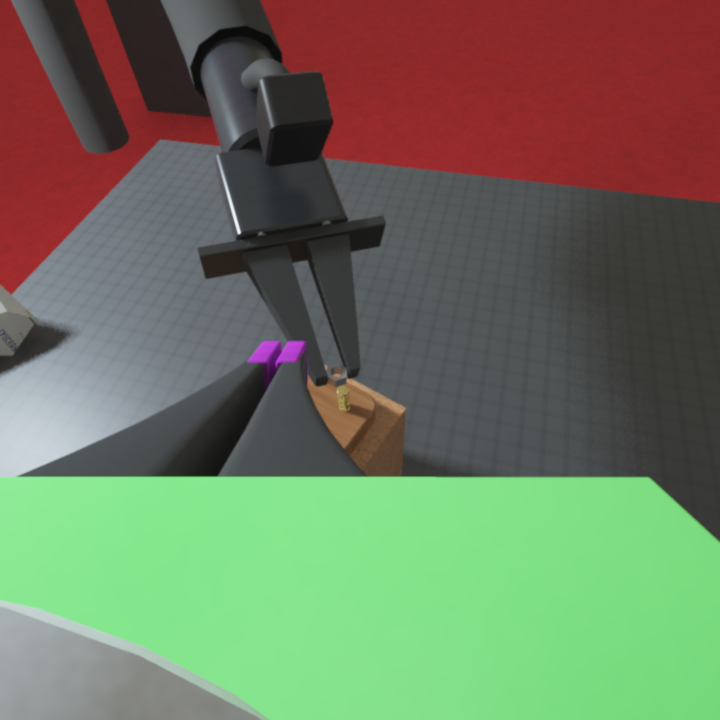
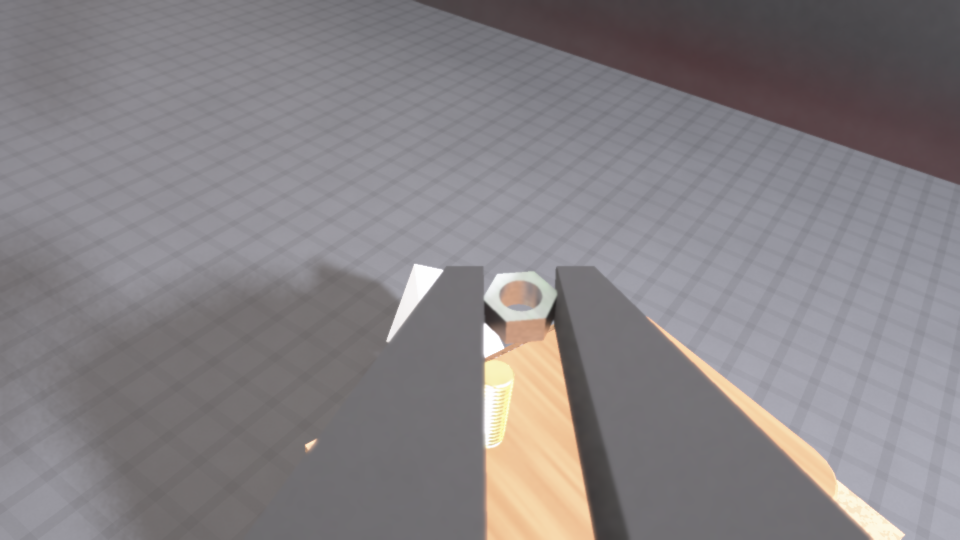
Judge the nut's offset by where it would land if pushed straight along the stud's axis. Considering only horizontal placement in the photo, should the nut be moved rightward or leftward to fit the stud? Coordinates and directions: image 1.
It should be moved rightward.
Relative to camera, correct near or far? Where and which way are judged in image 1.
Far
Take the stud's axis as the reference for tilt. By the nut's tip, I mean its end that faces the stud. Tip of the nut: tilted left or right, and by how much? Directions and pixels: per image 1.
Left by 4°
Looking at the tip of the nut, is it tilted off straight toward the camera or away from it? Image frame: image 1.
Toward
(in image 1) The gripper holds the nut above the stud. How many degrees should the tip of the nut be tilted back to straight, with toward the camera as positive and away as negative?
-5°
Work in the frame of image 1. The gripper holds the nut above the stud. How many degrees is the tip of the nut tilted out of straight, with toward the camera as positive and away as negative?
+5°
